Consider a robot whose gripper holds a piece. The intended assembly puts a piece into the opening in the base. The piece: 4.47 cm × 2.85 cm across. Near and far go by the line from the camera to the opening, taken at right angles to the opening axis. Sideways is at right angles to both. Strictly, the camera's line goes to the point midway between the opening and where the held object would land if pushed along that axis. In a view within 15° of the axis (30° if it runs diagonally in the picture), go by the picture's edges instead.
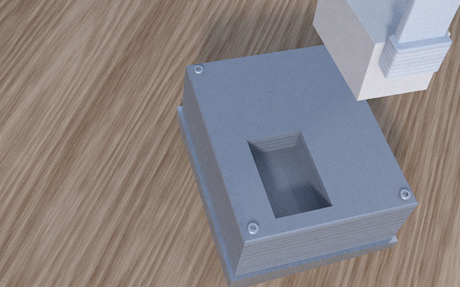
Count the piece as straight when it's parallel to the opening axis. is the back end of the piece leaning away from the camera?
yes
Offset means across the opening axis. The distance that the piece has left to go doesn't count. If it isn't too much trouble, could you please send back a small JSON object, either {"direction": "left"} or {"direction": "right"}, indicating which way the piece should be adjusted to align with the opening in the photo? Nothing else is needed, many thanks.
{"direction": "left"}
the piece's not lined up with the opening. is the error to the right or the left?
to the right
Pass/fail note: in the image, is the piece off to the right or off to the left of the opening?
Off to the right
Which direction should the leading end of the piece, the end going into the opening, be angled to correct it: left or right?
left
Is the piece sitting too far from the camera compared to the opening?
Yes
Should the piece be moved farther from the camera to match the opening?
No
